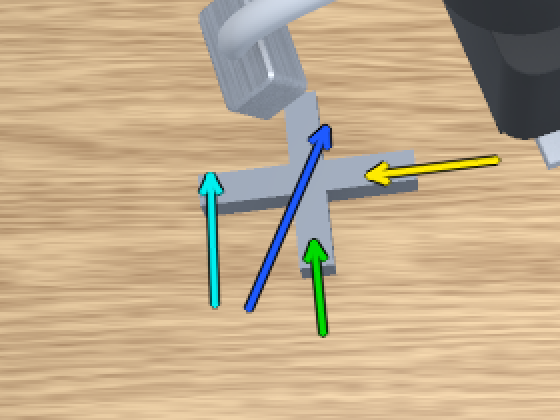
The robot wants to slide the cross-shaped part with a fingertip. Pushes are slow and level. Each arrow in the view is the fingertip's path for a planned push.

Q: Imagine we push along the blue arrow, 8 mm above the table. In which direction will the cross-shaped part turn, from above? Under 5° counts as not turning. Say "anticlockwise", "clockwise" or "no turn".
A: clockwise
